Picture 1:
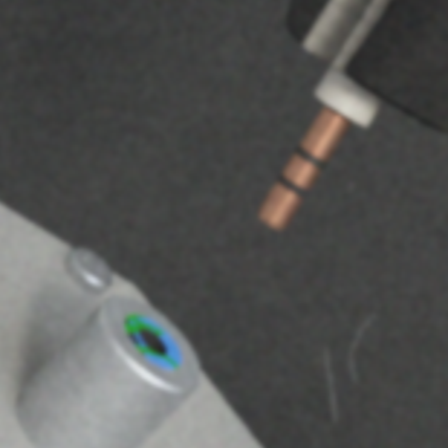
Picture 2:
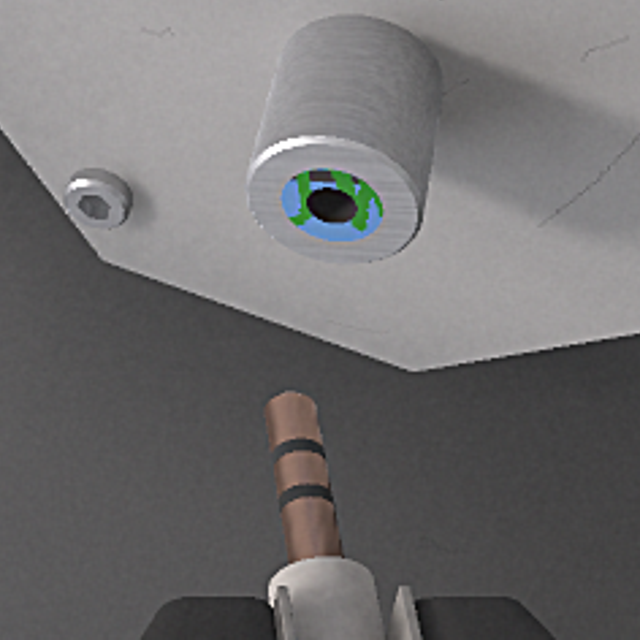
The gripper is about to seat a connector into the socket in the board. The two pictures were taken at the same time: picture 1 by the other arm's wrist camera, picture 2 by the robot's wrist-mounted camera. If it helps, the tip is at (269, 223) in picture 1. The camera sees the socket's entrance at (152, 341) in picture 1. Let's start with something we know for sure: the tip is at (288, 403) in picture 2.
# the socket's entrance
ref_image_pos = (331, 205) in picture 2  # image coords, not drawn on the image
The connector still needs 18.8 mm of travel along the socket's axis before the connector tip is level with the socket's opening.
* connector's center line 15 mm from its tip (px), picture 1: (345, 102)
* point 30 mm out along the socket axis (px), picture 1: (335, 146)
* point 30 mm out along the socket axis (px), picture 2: (259, 536)
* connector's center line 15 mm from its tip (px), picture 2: (323, 601)
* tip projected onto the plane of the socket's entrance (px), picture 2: (330, 210)
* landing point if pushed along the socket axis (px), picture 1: (157, 343)
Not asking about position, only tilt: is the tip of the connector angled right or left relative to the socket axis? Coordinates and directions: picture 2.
left
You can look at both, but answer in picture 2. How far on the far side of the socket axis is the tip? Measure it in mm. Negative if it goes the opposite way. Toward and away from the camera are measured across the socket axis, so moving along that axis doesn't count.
0.6
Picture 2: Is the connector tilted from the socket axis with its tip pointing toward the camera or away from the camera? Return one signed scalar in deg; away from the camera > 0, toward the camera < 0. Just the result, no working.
1
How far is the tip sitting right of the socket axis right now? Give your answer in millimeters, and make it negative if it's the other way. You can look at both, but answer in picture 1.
0.5
